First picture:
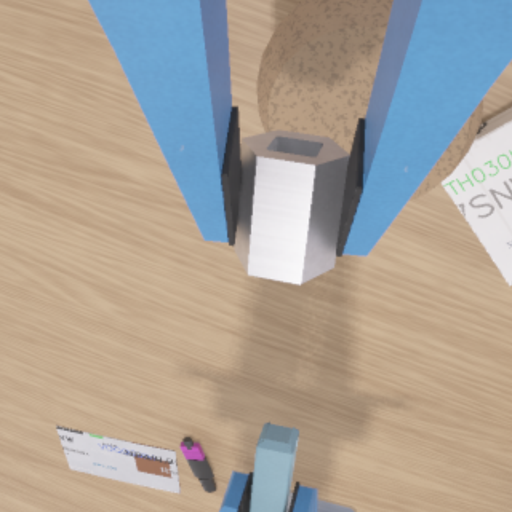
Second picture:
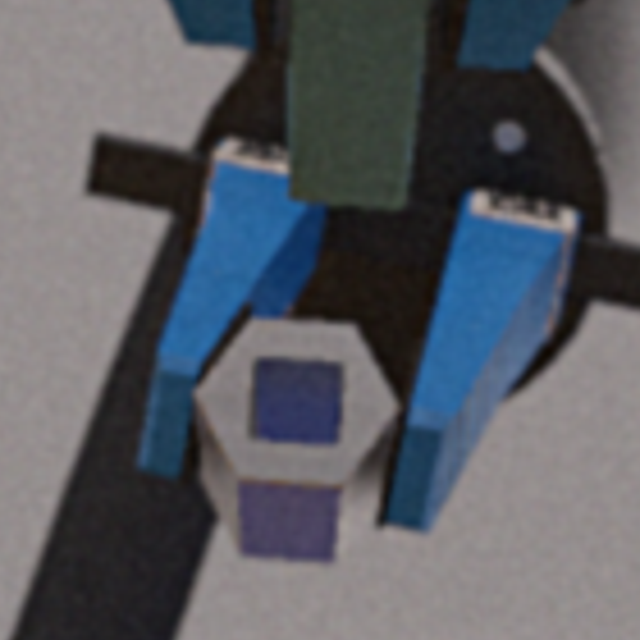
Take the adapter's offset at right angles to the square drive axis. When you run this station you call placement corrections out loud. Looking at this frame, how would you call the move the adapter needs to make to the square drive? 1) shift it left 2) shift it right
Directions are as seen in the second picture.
2
